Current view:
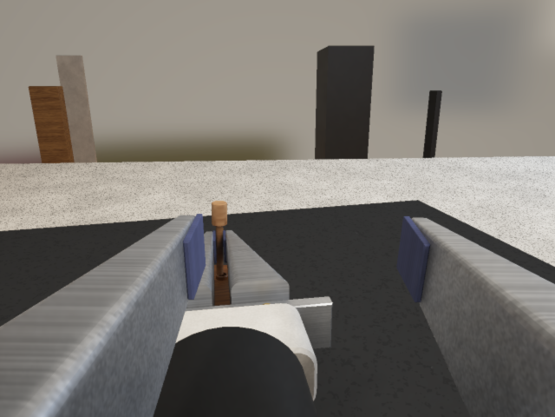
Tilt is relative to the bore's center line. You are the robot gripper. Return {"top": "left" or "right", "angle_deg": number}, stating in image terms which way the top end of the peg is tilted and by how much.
{"top": "right", "angle_deg": 2}

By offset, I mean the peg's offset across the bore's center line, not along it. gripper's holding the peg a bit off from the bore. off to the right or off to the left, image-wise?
to the left

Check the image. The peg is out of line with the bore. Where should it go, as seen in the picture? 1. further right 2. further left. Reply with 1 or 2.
1
